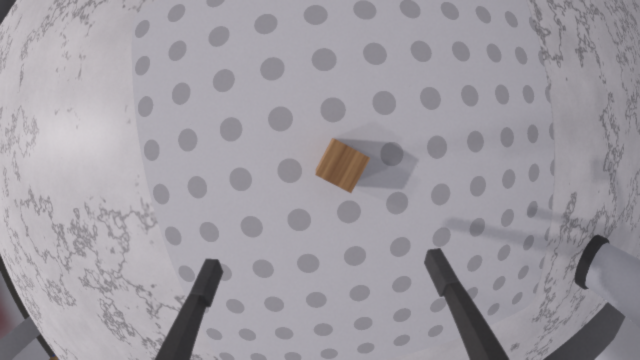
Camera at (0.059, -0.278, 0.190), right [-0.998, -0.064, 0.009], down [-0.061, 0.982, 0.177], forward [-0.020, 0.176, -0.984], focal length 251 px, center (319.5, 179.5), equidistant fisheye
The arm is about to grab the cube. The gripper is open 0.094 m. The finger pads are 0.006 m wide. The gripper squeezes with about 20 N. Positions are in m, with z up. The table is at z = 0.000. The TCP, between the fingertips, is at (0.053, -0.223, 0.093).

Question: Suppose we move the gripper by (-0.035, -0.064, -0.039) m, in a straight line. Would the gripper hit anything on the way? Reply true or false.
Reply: false

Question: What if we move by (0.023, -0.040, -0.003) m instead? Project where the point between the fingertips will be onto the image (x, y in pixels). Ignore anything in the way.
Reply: (273, 171)

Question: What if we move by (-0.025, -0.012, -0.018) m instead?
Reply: (374, 228)

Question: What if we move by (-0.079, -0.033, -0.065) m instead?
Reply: (435, 177)

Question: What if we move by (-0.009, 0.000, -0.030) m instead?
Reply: (338, 239)

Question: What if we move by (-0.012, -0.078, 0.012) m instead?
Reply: (372, 75)

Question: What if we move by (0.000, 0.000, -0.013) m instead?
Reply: (322, 253)

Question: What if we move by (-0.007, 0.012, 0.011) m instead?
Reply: (339, 302)
